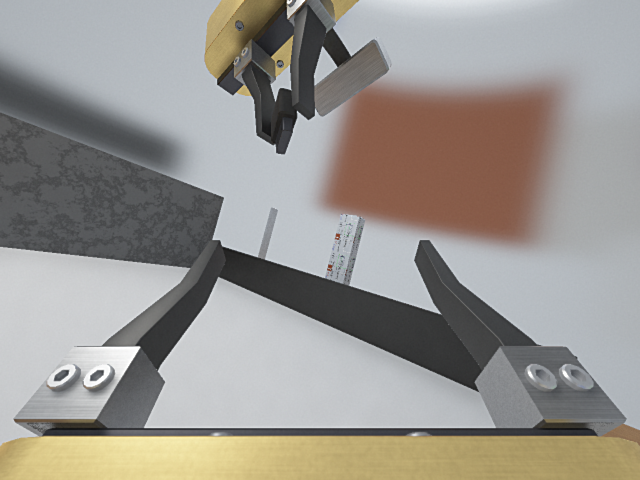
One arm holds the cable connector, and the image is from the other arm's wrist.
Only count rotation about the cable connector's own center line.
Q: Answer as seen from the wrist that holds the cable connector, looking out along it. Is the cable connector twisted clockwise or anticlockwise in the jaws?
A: Clockwise
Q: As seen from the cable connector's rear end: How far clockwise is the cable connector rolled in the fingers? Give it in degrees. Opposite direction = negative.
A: +30
